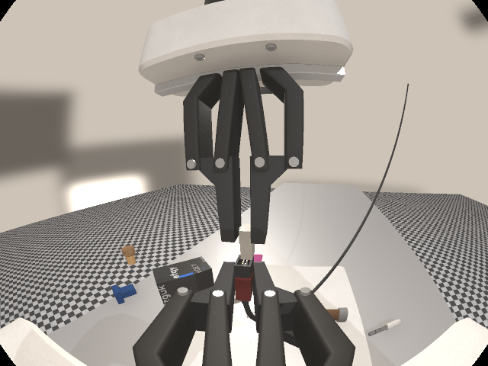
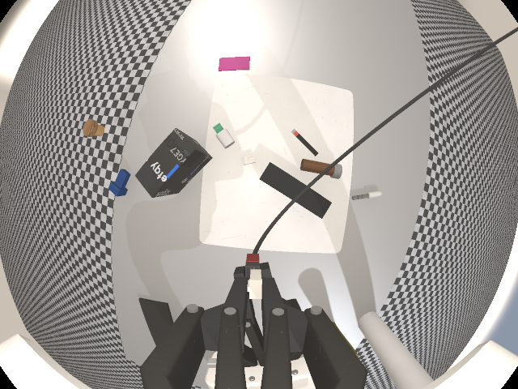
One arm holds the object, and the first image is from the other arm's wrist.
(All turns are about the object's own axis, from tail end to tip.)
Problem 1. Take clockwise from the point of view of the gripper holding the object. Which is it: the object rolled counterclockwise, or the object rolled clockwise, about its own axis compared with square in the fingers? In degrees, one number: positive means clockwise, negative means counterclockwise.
0.0
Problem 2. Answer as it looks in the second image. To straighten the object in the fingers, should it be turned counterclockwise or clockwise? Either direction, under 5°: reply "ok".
ok
